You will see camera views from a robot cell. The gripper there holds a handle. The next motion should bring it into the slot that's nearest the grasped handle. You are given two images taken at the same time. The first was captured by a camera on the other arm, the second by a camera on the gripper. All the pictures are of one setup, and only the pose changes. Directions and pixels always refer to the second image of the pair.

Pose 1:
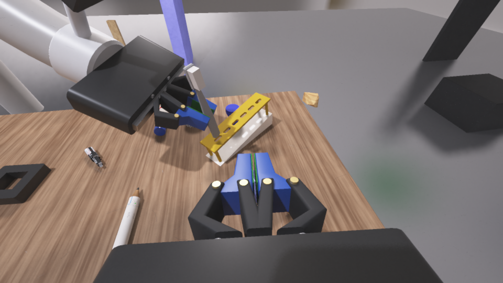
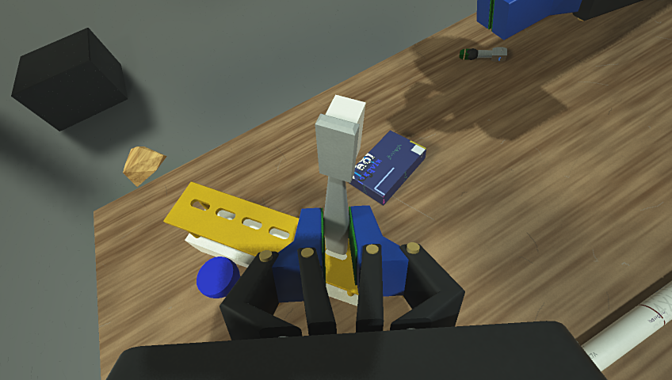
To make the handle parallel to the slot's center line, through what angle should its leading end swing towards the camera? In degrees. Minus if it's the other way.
0
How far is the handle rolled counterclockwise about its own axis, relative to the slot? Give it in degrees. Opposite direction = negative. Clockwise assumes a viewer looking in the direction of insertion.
0
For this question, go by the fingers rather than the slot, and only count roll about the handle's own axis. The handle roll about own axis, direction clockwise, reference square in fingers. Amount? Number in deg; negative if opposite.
23
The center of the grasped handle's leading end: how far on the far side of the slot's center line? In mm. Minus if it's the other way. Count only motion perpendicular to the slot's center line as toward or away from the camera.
0.0
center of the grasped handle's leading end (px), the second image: [336, 250]
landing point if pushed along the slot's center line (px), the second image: [336, 253]
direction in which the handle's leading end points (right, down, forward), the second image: [0.00, 0.48, 0.87]

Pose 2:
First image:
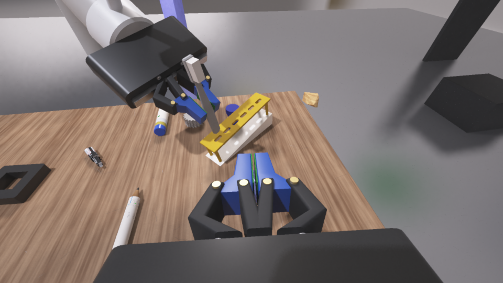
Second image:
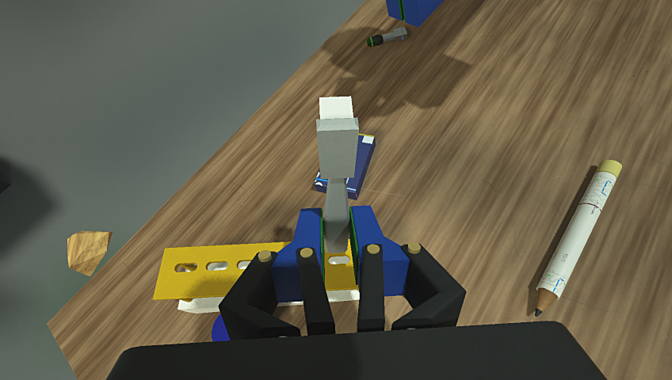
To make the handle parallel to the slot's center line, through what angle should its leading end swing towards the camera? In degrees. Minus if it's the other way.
0
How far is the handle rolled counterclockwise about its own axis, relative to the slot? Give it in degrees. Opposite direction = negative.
0
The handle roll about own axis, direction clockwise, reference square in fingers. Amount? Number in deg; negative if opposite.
0
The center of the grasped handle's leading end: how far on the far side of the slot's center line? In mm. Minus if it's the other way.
1.4
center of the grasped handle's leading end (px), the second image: [336, 250]
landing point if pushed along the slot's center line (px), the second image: [336, 257]
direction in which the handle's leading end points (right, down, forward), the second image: [0.00, 0.48, 0.87]

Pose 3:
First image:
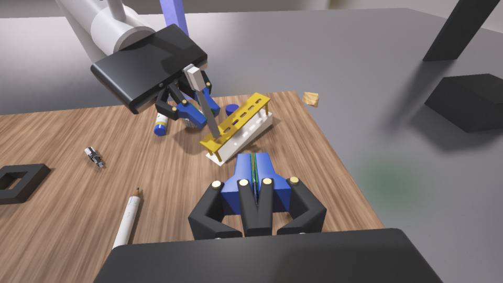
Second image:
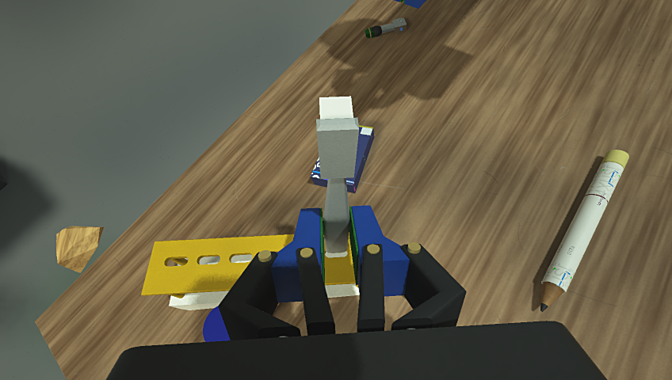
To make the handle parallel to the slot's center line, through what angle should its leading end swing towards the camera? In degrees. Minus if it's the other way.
0
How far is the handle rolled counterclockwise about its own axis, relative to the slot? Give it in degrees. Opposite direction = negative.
0
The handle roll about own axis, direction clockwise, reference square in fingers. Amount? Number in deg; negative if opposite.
0
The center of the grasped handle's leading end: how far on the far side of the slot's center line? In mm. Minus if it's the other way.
0.0
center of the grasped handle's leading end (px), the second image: [336, 250]
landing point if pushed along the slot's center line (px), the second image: [336, 252]
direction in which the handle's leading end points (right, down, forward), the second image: [0.00, 0.48, 0.87]
